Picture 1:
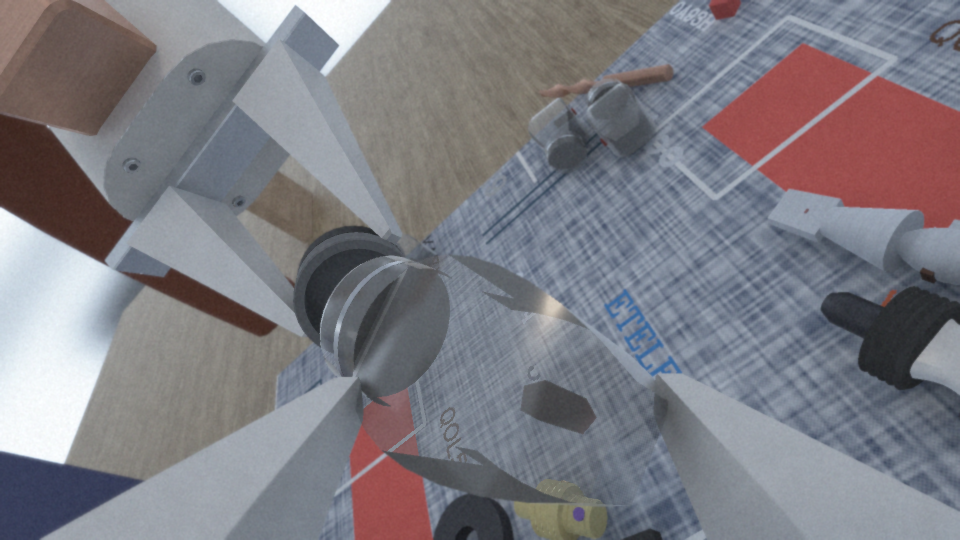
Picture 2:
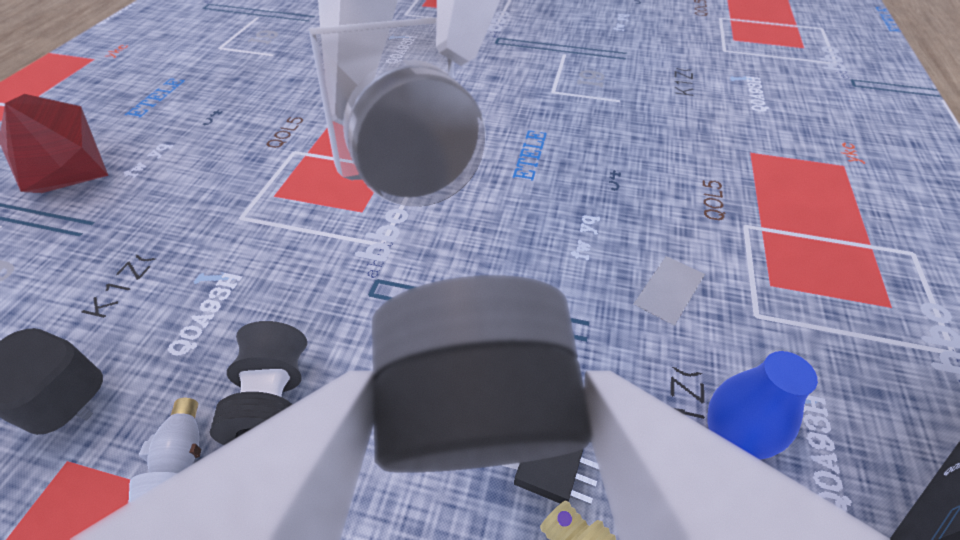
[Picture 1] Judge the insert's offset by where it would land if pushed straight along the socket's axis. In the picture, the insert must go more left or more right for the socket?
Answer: More left
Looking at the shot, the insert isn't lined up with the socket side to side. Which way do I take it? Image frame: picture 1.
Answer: Left
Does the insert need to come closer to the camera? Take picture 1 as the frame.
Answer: No.
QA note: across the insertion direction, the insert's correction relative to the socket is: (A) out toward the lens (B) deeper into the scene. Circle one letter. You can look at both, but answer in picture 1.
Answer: B
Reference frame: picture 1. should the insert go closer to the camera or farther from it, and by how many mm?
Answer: farther from the camera, 5.7 mm
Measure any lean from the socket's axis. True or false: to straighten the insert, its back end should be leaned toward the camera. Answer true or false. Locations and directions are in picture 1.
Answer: true
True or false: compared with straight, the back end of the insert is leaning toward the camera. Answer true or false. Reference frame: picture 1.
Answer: false
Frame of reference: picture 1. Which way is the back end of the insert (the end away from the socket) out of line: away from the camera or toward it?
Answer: Away from the camera
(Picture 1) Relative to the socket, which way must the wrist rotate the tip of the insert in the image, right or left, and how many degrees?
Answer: Right, 29 degrees
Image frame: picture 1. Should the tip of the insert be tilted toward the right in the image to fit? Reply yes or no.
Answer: yes
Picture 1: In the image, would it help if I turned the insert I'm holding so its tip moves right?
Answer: Yes
